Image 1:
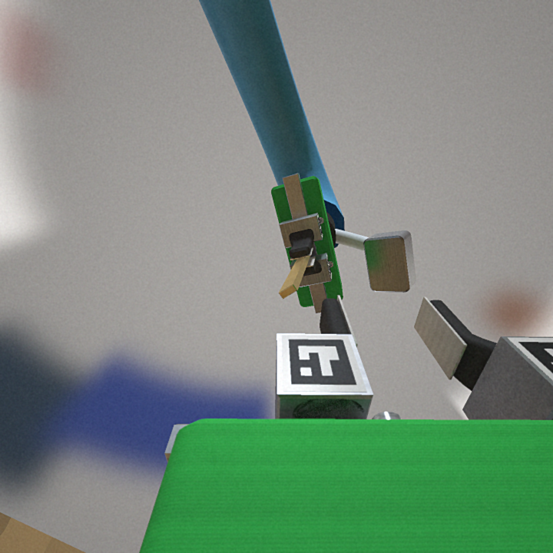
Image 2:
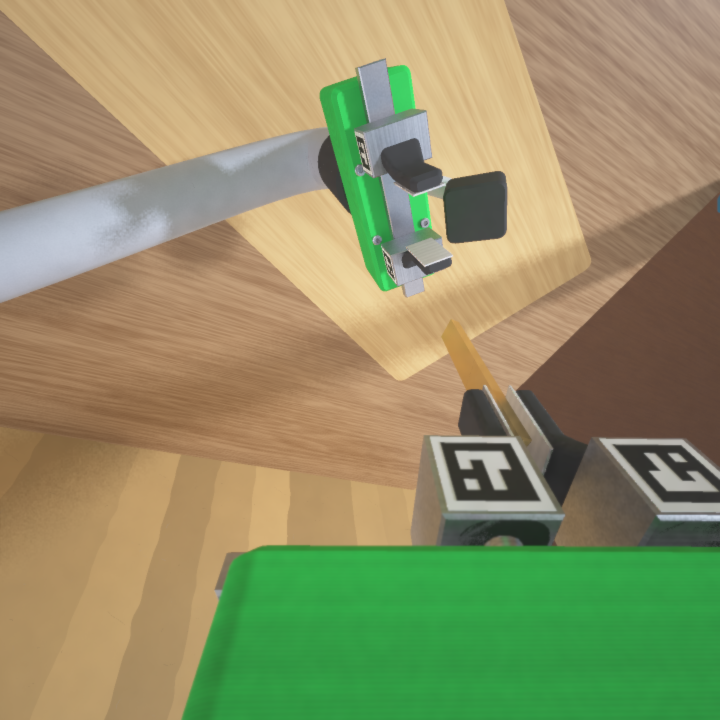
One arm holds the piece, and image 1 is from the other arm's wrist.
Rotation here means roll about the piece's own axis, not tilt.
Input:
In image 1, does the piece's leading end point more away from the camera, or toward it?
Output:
Toward
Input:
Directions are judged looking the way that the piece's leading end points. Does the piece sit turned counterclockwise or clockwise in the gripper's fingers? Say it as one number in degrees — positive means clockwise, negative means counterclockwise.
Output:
20.6
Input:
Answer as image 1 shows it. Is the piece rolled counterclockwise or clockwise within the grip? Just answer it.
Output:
Counterclockwise
